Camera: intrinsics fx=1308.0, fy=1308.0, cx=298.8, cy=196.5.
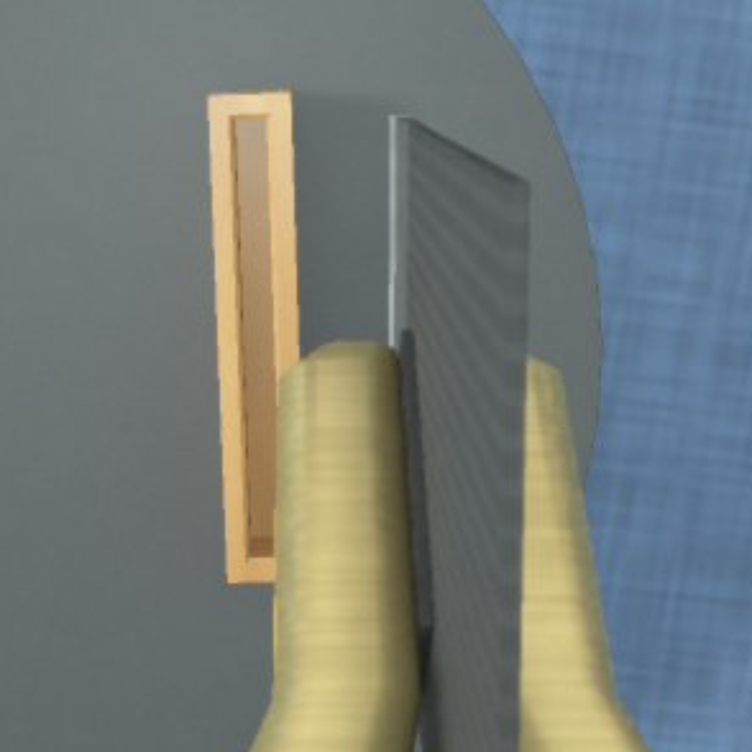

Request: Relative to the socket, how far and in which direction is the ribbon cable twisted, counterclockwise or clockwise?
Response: It's twisted 2° clockwise.
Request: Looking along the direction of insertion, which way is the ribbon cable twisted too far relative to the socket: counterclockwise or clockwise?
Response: clockwise
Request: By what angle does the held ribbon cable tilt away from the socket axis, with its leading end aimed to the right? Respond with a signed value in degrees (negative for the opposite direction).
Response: +1
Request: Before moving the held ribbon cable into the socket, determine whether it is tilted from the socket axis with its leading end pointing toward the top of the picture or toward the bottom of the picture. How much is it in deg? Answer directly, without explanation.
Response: down, 1 degree
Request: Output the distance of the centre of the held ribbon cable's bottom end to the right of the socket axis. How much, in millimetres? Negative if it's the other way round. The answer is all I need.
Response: +8.5
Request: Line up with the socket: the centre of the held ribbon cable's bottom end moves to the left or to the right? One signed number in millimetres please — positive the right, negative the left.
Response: -8.5
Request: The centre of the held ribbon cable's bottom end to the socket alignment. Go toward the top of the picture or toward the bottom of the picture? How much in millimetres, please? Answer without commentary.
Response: down, 1.2 mm
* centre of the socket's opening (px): (258, 343)
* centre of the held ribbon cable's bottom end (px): (397, 350)
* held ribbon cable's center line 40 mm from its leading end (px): (498, 645)
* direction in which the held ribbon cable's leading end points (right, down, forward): [0.00, -0.11, 0.99]
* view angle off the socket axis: 13 degrees
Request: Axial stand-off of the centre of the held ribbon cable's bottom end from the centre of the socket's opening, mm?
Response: Hard to tell from nearly end-on: probably 0 to 11 mm. A look from the side would help.
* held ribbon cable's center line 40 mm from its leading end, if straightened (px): (522, 665)
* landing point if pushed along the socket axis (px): (387, 324)
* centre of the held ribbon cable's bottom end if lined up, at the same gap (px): (257, 371)
